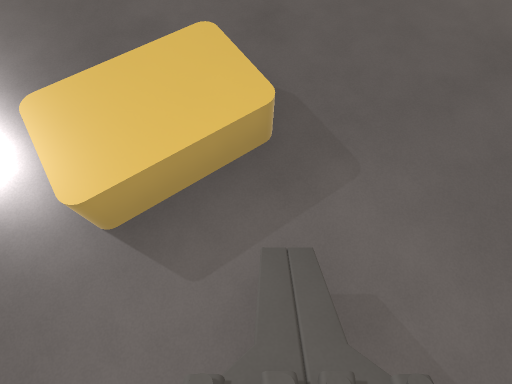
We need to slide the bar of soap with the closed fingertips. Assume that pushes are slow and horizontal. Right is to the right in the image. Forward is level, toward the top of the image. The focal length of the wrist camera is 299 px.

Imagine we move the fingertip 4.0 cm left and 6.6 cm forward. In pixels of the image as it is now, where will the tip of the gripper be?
[185, 105]

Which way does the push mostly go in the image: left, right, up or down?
up

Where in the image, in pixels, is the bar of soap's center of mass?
[158, 119]

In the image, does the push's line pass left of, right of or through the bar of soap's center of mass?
Right of it

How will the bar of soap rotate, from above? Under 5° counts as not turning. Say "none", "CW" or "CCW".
CCW
